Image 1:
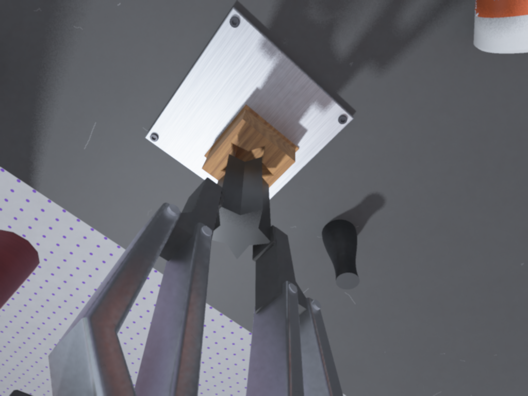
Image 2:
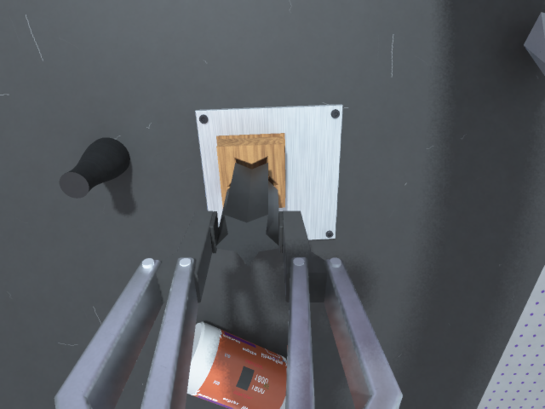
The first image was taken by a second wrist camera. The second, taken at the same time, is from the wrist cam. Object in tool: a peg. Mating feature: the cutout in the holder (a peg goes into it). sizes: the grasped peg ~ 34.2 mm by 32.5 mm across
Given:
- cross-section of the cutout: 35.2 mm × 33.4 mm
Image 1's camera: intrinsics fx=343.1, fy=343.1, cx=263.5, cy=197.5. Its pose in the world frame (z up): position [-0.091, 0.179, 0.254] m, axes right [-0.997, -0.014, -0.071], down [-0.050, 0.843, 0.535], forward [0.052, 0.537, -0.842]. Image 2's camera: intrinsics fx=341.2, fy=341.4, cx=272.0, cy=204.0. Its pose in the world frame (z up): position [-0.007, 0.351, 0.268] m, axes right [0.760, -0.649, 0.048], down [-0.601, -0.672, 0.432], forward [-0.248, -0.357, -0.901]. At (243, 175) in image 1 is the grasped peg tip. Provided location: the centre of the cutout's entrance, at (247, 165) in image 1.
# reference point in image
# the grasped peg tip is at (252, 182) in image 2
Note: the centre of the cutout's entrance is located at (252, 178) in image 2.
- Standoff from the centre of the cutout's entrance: 12.3 mm
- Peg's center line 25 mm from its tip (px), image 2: (250, 201)
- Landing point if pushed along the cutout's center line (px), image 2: (252, 176)
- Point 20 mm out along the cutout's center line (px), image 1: (244, 179)
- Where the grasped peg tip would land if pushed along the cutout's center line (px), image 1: (246, 166)
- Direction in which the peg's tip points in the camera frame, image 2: [-0.01, -0.50, 0.86]
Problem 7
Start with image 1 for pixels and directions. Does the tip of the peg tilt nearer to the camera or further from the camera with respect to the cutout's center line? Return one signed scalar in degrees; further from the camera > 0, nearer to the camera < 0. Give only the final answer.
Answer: 3.2
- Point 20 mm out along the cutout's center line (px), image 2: (252, 189)
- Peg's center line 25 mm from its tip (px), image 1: (242, 194)
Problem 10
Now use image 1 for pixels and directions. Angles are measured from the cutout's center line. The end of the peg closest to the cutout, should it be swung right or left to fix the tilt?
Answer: It should be swung right.
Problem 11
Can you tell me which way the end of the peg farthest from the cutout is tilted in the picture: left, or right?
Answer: Right
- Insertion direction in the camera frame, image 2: [-0.05, -0.43, 0.90]
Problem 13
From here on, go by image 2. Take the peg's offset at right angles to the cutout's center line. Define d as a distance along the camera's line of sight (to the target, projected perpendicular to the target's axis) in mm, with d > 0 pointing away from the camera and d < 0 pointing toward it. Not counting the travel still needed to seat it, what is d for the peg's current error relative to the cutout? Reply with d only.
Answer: -1.7
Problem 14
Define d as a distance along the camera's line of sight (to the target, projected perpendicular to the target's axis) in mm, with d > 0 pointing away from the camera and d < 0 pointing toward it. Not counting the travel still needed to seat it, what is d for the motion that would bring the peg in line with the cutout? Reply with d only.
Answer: 1.7
